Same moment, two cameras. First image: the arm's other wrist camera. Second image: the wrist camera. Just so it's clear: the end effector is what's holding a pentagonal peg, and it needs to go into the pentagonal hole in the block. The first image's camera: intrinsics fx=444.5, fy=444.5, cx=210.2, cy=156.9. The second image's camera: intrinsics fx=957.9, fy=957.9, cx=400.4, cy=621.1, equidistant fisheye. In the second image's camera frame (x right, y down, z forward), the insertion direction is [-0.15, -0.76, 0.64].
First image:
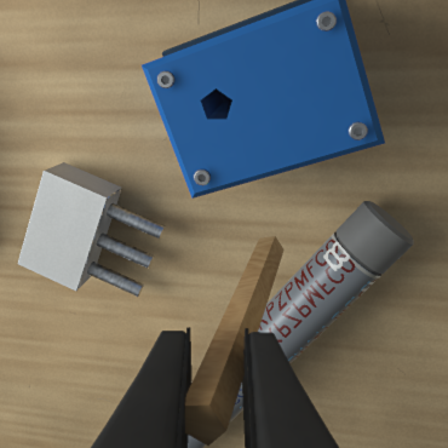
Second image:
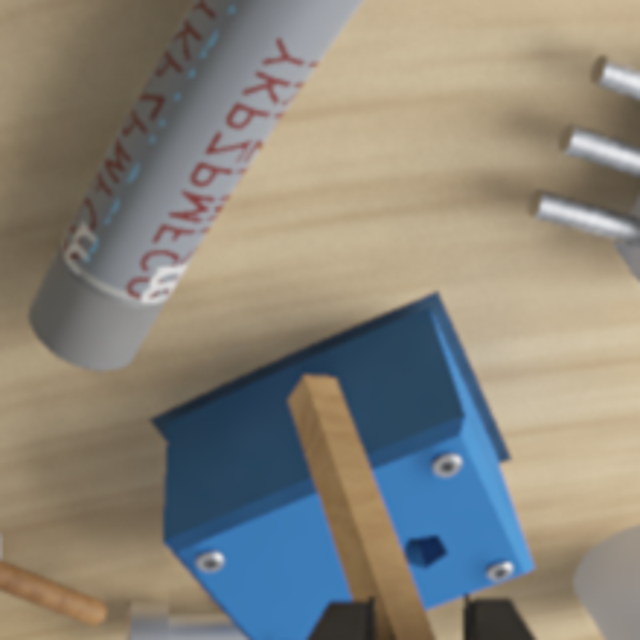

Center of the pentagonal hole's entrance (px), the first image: (216, 105)
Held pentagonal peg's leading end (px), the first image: (270, 247)
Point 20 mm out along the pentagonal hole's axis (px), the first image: (201, 120)
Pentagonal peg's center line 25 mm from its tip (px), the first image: (250, 298)
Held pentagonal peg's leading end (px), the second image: (314, 394)
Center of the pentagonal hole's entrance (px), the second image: (423, 551)
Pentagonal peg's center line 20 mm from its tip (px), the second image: (349, 493)
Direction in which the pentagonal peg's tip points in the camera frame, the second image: [-0.27, -0.75, 0.60]
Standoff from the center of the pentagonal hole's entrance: 3.1 mm
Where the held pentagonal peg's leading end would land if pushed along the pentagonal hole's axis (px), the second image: (312, 381)
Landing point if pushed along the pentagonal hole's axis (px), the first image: (270, 242)
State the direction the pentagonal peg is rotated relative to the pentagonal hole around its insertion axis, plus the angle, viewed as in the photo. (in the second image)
clockwise, 21°
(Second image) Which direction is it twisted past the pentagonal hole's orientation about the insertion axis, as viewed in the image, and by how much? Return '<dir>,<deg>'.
clockwise,21
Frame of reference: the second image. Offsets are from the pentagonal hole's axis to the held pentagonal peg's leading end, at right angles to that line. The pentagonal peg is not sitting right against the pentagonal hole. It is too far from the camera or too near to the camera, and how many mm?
Too near to the camera, by 37.4 mm.
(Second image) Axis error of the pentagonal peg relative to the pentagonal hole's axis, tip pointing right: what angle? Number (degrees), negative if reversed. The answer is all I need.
-7
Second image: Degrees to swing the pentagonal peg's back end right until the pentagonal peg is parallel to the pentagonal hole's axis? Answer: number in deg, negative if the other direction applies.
-7
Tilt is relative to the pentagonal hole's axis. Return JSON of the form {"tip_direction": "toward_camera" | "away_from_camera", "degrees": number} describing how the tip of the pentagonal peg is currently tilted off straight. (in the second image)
{"tip_direction": "toward_camera", "degrees": 2}
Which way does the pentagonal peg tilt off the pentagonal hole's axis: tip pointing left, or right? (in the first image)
Right
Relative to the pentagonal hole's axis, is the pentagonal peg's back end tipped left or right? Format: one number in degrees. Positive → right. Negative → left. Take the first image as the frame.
-7
